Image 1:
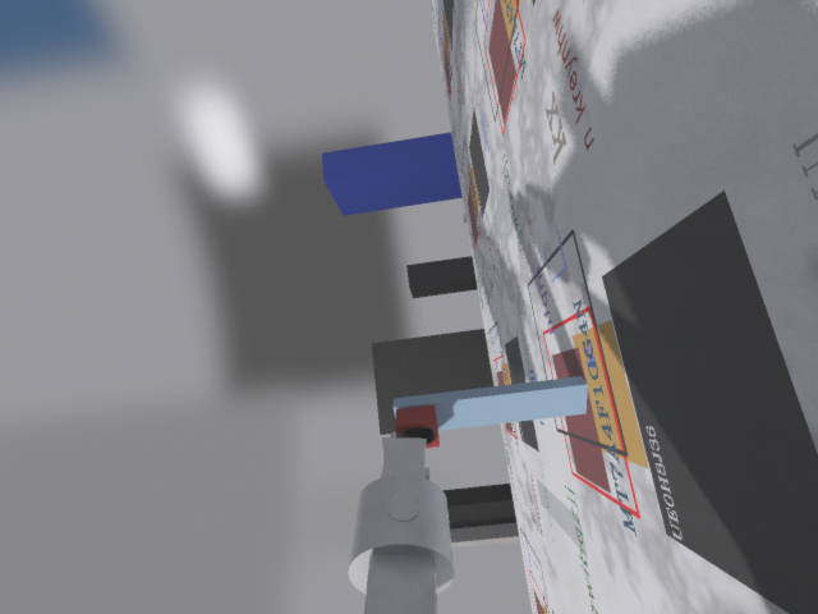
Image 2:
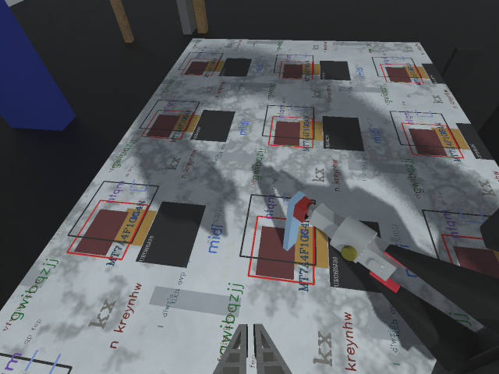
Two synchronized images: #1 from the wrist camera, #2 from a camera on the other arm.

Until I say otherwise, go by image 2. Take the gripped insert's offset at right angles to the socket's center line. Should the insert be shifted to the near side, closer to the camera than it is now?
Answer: No
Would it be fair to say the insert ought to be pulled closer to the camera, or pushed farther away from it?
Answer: pushed
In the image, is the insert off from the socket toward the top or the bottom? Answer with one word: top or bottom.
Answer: top
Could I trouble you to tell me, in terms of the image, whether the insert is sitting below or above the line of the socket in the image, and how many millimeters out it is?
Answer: Above, 3 mm
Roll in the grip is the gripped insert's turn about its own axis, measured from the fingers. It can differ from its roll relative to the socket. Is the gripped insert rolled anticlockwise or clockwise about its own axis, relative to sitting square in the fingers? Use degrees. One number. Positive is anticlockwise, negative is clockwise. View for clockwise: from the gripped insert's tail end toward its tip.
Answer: -1.8
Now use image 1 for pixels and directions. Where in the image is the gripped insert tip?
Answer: (403, 438)
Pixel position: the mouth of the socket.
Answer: (417, 436)
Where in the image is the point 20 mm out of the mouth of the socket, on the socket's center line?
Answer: (419, 477)
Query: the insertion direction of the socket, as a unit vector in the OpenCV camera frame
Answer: [0.00, -0.40, 0.92]
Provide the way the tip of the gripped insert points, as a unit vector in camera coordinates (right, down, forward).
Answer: [0.00, -0.40, 0.92]
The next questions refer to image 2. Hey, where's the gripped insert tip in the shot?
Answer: (309, 209)
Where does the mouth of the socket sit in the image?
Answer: (308, 213)
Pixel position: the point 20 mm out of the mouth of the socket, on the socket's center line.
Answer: (328, 227)
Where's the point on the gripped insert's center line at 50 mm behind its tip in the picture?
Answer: (364, 246)
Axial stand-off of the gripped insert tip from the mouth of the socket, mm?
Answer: 0 mm
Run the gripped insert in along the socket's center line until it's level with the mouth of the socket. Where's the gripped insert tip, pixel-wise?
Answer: (309, 208)
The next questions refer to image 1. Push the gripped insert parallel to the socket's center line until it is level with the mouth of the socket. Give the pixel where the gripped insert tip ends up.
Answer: (403, 438)
